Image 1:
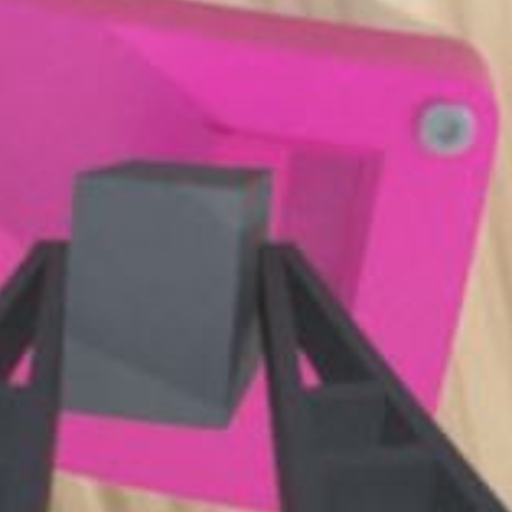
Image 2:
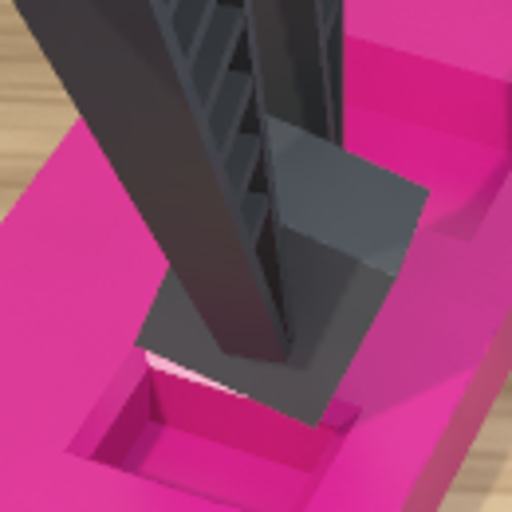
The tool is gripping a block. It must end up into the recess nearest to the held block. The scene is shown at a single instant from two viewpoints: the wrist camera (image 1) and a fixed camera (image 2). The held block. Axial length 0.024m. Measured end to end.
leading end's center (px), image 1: [198, 264]
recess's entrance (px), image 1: [271, 249]
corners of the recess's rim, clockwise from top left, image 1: [213, 141], [362, 165], [326, 349], [183, 325]
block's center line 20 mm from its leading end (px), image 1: [158, 296]
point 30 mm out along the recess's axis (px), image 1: [230, 395]
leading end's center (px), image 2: [242, 344]
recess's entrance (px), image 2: [215, 429]
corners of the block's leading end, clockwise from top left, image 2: [172, 260], [348, 342], [314, 430], [132, 345]
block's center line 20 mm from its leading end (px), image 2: [305, 216]
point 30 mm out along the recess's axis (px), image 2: [221, 214]
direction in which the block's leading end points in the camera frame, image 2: [-0.32, 0.57, 0.76]
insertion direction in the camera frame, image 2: [-0.04, 0.66, 0.75]
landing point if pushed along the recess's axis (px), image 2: [240, 390]
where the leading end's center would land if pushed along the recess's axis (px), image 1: [208, 237]

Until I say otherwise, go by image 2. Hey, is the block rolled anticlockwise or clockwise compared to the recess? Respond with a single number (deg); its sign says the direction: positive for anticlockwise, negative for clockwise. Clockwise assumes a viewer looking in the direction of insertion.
7

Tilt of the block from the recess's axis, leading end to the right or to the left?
left

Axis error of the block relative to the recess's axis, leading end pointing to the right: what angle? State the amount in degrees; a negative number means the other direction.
-17

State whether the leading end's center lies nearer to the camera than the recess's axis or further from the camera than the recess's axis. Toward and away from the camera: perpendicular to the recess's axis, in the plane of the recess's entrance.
further

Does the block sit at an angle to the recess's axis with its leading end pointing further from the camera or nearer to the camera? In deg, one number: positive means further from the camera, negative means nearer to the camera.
4

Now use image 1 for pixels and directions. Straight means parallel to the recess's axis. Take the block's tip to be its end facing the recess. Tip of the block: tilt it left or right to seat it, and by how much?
Left by 5°

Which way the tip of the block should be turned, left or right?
It should be turned to the left.
